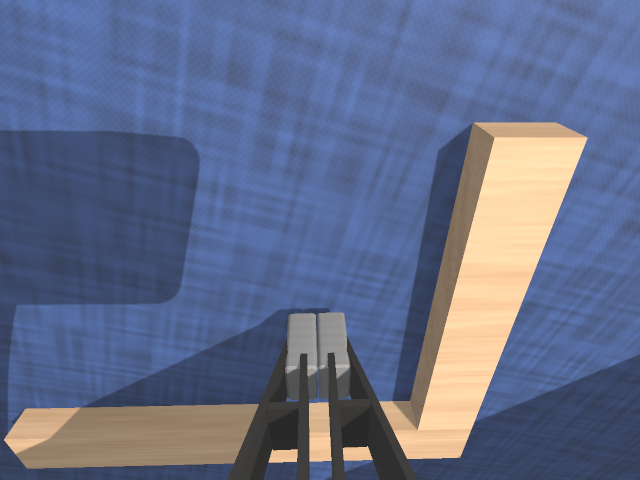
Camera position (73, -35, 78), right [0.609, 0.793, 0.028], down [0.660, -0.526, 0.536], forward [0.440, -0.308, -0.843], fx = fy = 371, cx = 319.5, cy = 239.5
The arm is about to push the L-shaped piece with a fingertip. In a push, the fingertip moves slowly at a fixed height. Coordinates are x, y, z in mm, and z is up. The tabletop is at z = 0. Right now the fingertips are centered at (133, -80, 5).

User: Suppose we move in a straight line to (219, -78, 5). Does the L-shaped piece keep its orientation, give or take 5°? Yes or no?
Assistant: No

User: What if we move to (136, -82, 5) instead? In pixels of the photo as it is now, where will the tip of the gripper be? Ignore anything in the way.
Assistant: (317, 335)

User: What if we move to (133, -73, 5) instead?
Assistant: (339, 315)
